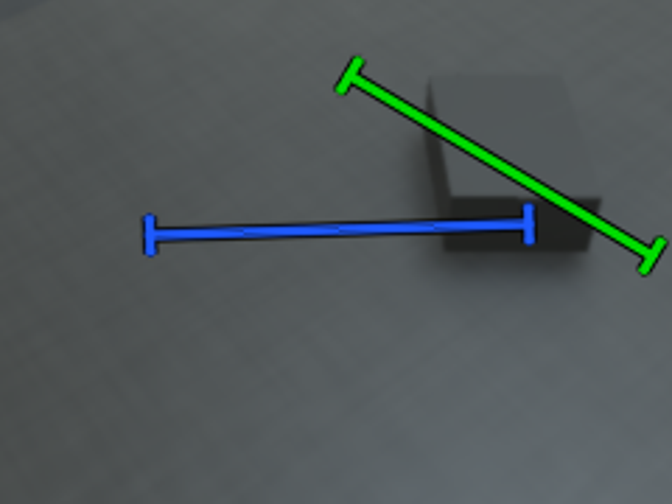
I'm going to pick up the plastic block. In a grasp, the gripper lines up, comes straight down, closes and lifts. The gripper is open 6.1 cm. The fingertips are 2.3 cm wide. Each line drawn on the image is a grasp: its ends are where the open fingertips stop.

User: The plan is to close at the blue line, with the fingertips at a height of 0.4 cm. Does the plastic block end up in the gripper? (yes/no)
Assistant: no
